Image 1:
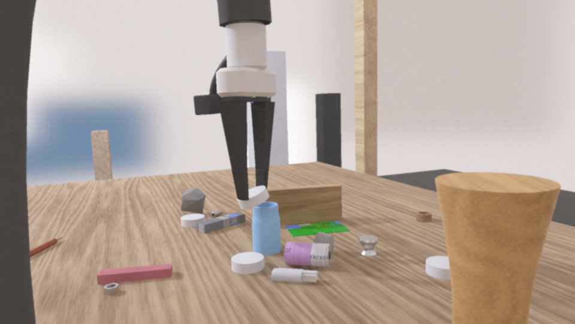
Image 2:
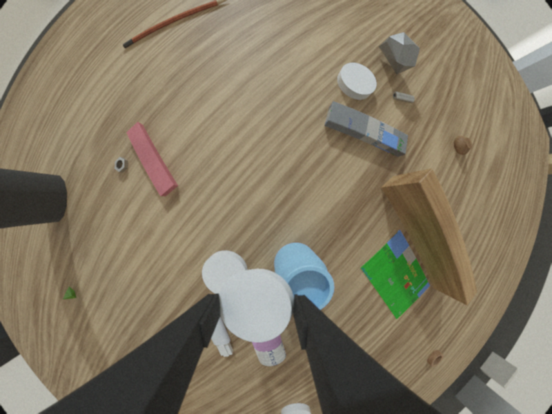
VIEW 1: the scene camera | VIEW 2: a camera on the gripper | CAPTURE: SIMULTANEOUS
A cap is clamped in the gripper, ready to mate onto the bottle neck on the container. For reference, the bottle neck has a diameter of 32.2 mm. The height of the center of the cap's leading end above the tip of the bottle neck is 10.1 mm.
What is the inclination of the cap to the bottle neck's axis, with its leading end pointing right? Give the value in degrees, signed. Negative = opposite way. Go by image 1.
+20
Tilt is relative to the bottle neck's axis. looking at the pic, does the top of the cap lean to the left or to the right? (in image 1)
left
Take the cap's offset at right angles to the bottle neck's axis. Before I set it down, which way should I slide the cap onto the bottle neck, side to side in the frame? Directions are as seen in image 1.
Right
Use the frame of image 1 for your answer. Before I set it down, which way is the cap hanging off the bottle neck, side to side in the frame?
Left
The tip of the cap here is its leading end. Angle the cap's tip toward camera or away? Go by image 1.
toward
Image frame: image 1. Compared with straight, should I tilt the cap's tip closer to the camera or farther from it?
Closer to the camera.
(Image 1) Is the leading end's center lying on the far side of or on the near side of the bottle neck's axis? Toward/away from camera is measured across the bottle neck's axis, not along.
near side
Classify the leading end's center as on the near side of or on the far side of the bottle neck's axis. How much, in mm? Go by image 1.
near side, 25 mm
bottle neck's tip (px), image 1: x=265, y=204
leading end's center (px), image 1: x=254, y=201
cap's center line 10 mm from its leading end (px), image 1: x=251, y=194
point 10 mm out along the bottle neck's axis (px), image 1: x=265, y=196
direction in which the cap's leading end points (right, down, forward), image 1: [0.37, 0.90, 0.24]
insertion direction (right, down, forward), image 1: [0.03, 0.99, 0.13]
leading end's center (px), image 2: x=259, y=302
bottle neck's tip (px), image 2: x=308, y=291
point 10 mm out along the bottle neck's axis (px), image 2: x=311, y=298
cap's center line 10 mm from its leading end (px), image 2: x=253, y=306
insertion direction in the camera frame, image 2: [-0.04, -0.02, 1.00]
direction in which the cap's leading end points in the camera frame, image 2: [0.21, 0.24, 0.95]
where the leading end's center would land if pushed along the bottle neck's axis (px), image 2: x=260, y=294
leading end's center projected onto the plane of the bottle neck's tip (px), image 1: x=255, y=209
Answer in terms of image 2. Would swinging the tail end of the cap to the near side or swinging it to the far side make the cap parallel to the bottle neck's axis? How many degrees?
far side, 18 deg
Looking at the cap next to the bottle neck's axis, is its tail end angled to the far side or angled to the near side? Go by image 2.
near side
